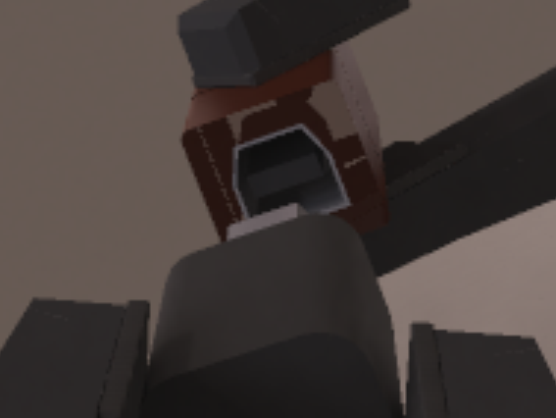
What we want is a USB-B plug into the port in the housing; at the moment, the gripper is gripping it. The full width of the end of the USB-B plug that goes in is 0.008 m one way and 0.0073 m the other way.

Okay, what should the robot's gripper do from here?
It's lined up and straight, so push it straight in.
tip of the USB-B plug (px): [280, 255]
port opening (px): [284, 178]
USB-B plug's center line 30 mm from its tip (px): [273, 401]
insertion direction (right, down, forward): [0.18, -0.20, 0.96]
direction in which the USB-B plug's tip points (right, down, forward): [0.18, -0.19, 0.97]
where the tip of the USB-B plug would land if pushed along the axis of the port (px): [284, 178]
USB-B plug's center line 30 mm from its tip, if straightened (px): [271, 401]
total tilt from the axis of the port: 0 deg
